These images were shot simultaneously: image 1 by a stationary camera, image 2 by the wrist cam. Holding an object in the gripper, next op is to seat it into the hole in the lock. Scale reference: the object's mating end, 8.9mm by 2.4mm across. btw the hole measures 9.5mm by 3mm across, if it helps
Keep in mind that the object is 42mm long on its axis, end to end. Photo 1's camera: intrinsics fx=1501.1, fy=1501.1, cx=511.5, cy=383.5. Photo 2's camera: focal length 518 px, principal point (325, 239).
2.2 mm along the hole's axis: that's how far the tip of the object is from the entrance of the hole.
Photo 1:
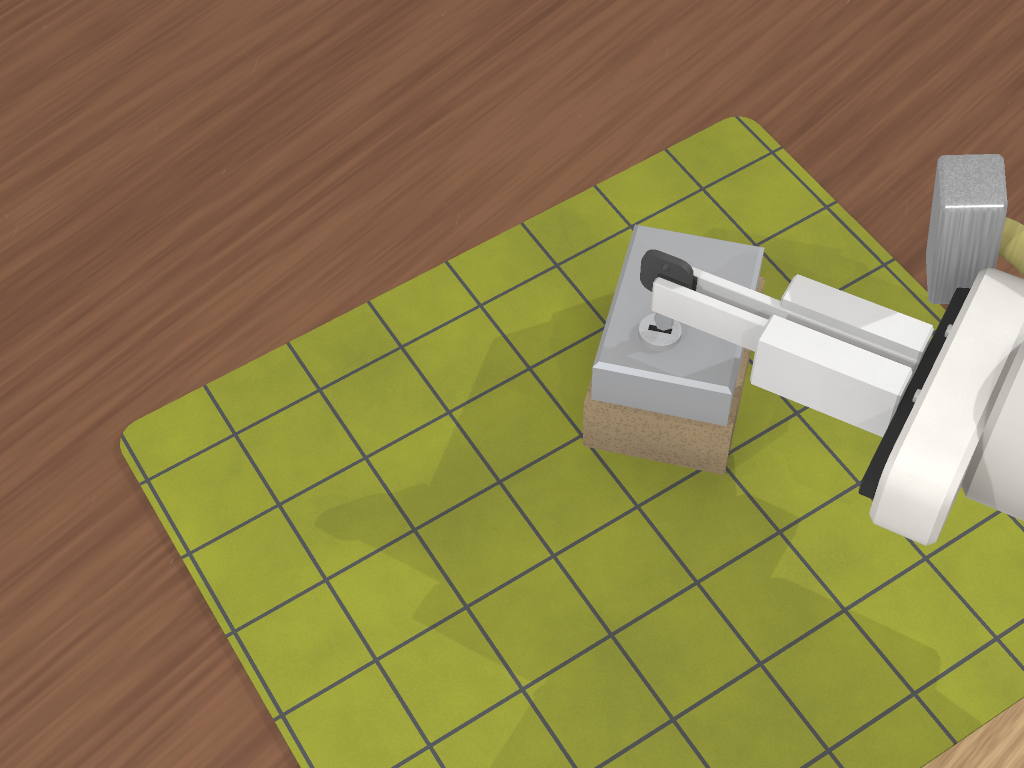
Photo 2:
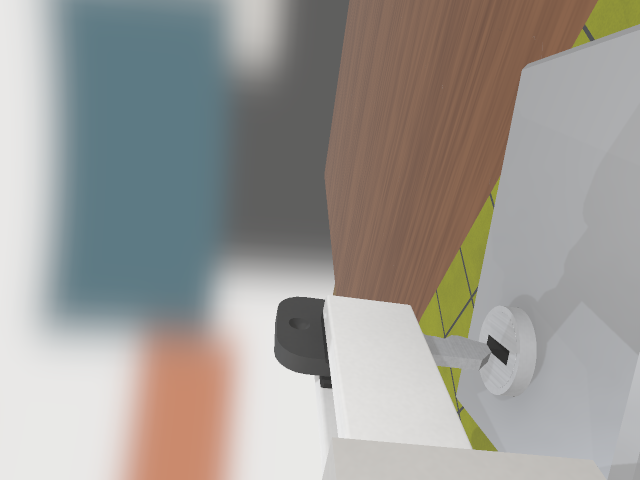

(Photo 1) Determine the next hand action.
Twist the object 14° counterclockwise, as seen from its rear end. Move the object 0.8 mm farther from the camera. Then slide it straight in.
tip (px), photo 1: (661, 327)
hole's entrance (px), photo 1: (660, 329)
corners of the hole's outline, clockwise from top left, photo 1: (649, 324), (672, 328), (671, 334), (648, 329)
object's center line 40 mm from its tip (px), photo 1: (667, 260)
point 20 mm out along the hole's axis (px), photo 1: (663, 296)
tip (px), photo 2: (487, 352)
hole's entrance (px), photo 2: (497, 349)
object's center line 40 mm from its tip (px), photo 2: (284, 329)
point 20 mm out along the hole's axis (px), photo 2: (399, 338)
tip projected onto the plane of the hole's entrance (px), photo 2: (497, 354)
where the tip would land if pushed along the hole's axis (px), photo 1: (661, 330)
